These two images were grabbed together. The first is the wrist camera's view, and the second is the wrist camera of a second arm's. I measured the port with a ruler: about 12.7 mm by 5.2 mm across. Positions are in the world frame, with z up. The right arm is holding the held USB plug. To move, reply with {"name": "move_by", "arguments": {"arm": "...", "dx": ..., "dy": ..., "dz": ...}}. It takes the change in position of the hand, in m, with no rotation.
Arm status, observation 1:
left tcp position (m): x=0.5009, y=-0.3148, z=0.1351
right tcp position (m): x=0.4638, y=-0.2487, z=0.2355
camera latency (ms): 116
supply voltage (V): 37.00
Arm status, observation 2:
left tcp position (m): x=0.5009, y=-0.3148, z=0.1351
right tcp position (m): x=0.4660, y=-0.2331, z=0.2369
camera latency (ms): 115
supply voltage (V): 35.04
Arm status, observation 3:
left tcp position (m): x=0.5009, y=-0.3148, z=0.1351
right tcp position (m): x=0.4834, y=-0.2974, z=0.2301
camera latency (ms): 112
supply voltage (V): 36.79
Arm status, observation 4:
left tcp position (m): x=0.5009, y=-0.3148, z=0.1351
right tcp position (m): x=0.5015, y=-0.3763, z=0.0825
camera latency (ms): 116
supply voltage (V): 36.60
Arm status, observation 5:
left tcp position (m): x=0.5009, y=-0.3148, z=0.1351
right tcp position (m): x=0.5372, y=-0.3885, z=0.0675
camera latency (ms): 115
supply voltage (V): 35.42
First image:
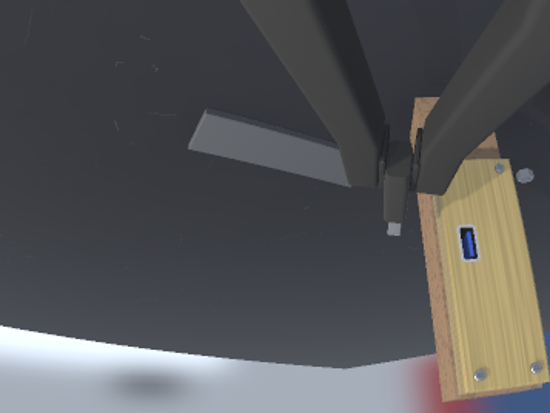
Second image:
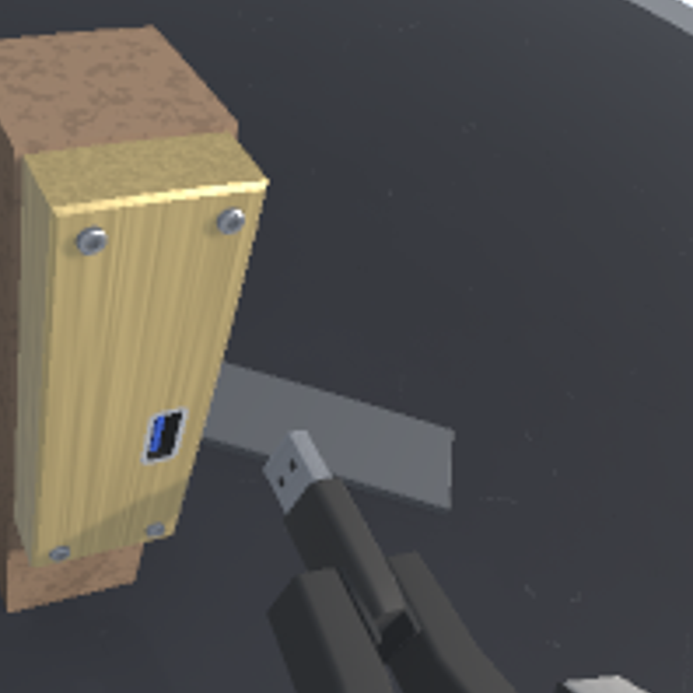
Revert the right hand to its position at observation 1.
{"name": "move_by", "arguments": {"arm": "right", "dx": -0.0734, "dy": 0.1398, "dz": 0.1680}}
